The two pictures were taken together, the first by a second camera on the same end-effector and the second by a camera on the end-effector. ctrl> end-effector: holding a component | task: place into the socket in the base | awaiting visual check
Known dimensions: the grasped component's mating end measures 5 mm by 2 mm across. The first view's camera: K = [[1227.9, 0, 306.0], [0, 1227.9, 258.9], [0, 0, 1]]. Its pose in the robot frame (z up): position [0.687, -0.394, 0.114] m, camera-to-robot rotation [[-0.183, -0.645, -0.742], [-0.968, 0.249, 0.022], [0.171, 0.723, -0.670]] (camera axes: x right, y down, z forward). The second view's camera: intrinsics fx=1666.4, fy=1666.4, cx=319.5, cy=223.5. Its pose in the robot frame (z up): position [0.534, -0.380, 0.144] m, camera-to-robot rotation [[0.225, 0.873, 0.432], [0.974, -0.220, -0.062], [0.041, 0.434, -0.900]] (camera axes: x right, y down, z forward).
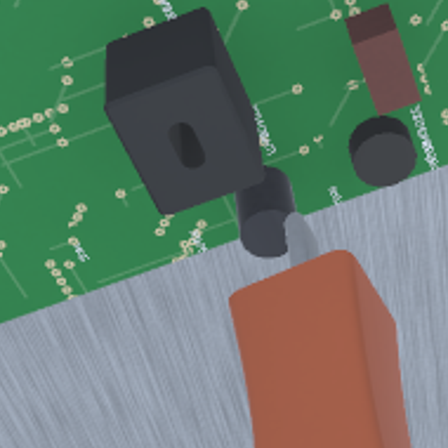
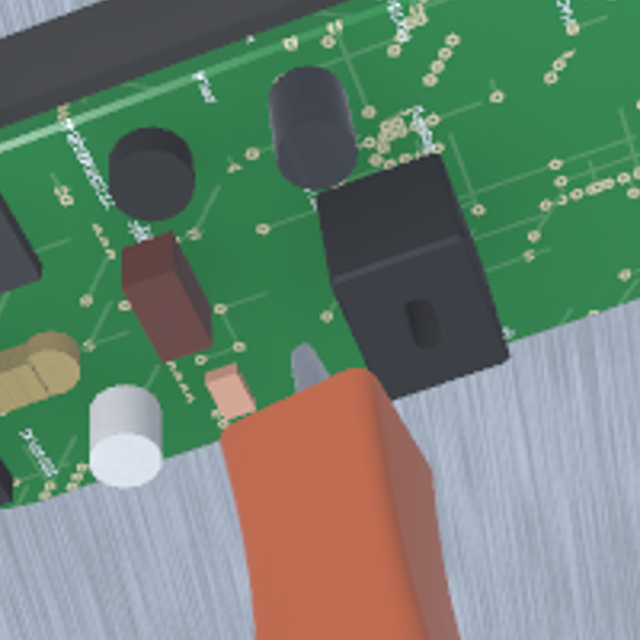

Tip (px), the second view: (310, 364)
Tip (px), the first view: (300, 227)
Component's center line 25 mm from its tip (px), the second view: (349, 579)
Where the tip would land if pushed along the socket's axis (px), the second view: (300, 292)
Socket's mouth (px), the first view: (187, 146)
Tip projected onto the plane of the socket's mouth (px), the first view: (290, 174)
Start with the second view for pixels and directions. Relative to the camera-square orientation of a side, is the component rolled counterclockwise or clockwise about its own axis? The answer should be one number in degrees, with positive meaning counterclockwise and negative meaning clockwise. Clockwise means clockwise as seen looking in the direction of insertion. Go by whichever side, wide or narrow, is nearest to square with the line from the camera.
18
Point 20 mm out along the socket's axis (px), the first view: (196, 266)
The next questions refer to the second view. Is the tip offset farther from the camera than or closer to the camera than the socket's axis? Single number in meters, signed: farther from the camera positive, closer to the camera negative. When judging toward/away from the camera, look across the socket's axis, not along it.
-0.006
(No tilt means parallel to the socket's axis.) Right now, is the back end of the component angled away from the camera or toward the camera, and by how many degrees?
Toward the camera, 5 degrees
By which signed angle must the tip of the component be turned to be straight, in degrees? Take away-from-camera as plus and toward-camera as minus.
-5°
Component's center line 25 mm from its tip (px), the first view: (331, 424)
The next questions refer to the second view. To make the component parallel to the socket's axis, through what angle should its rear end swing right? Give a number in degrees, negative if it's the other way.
-1
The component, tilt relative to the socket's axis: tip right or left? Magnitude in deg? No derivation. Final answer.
Left, 1°
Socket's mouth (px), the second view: (422, 324)
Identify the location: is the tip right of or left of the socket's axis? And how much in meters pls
Left, 0.010 m
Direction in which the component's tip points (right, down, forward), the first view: [-0.11, -0.68, 0.73]
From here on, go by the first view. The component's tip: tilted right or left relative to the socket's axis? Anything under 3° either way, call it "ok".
ok
